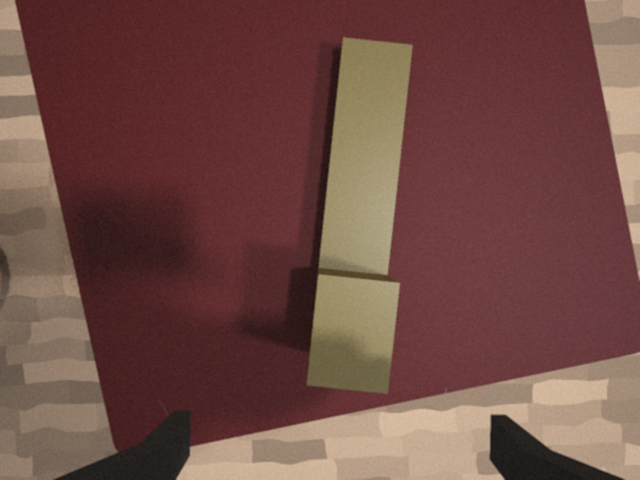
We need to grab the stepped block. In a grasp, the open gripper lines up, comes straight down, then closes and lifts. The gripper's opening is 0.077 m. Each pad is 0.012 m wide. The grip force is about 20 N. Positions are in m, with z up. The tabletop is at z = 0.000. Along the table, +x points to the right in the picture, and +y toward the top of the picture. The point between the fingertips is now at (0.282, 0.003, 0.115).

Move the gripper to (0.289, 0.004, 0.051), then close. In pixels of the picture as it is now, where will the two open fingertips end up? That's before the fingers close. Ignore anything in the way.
(257, 354) and (444, 357)

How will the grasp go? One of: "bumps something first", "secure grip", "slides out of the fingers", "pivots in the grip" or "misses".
misses

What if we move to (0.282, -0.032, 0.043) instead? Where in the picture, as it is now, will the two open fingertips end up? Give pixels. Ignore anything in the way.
(242, 432) and (421, 434)

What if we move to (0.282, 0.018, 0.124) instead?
(179, 385) and (504, 390)
